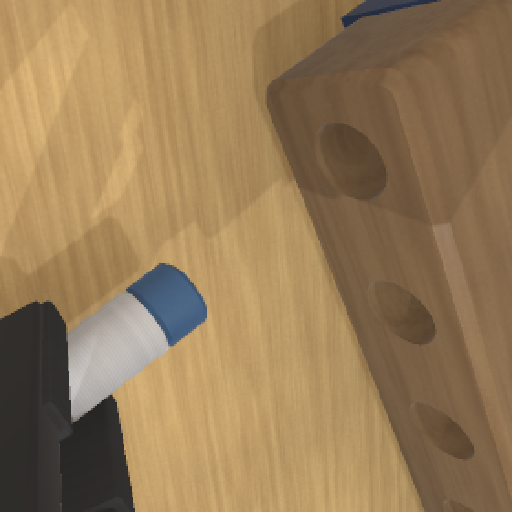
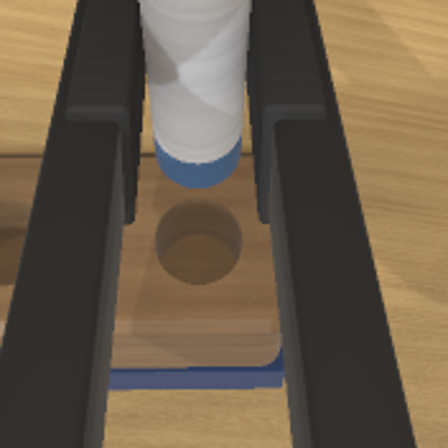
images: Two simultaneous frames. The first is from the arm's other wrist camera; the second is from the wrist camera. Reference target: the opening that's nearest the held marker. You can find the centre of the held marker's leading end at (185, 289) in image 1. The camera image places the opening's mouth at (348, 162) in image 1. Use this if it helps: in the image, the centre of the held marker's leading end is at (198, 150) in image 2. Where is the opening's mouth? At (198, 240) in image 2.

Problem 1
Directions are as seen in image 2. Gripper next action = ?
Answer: It's lined up and straight, so push it straight in.
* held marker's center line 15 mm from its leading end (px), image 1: (121, 338)
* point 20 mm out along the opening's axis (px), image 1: (269, 221)
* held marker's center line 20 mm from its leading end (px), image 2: (196, 85)
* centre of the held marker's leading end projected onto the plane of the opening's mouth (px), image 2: (198, 246)
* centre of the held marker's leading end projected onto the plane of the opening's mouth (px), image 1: (353, 163)
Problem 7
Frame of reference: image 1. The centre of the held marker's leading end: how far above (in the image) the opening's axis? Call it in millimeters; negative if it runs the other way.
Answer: -1
